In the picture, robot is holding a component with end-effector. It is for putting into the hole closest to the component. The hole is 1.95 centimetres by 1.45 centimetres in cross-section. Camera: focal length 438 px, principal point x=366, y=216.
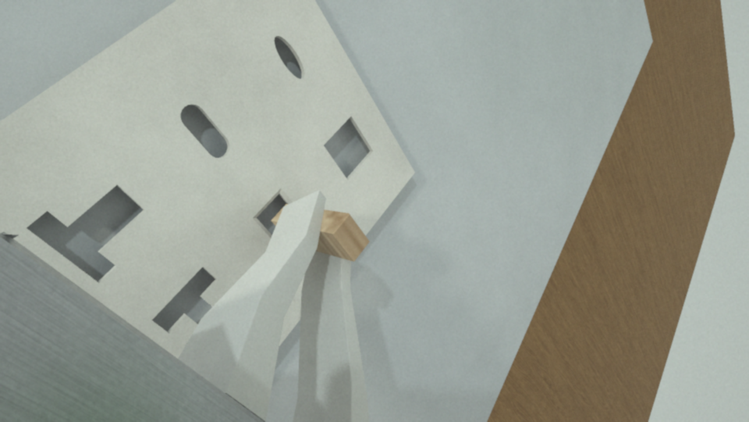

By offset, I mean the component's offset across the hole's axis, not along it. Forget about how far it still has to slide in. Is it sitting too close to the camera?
No
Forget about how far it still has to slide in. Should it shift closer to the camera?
Yes
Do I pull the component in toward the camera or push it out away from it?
Pull it in toward the camera, 0.9 mm.
